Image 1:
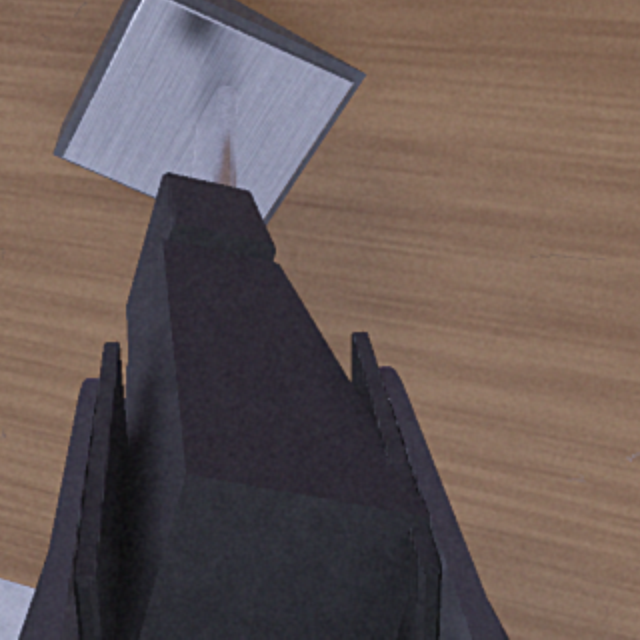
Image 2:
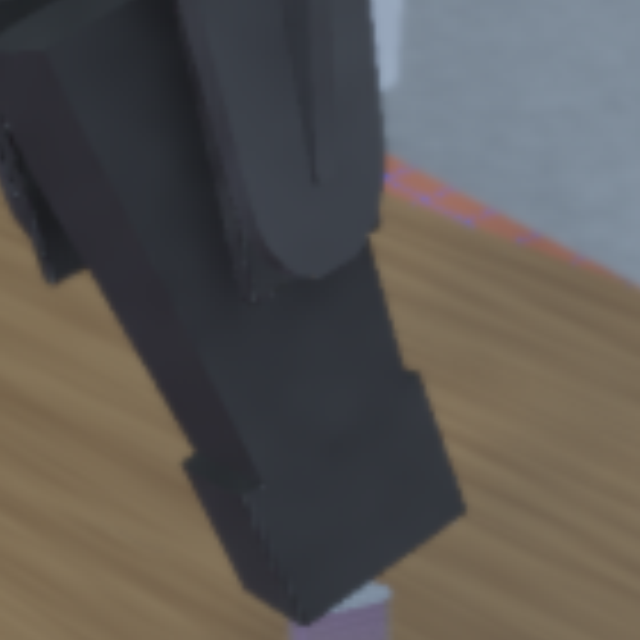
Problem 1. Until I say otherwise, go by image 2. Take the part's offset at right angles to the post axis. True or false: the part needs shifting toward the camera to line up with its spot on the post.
False

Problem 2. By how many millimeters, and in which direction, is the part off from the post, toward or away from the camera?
3 mm toward the camera

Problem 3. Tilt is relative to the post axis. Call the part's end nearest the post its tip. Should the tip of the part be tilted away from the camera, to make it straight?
No

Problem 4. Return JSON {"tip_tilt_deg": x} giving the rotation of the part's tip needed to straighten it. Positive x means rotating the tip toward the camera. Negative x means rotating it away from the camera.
{"tip_tilt_deg": 5}

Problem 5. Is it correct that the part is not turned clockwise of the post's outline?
Yes

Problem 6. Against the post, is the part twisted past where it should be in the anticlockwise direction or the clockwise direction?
anticlockwise

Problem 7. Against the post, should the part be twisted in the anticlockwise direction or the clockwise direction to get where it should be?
clockwise

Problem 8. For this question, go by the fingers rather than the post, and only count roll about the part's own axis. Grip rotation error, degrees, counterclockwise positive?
-18°

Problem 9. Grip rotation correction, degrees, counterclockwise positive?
+18°

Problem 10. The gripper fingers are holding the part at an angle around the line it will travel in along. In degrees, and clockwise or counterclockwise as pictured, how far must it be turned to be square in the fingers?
18 degrees, counterclockwise

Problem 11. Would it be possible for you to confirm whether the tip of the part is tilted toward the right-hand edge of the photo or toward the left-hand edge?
It is tilted toward the right-hand edge.

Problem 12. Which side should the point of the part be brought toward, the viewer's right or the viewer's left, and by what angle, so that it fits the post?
The viewer's left, 18°

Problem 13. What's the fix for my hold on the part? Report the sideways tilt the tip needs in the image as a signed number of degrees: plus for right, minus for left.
-18°

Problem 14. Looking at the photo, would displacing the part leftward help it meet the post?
Yes

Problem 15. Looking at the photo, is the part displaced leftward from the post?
No

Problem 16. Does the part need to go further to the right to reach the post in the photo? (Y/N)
N
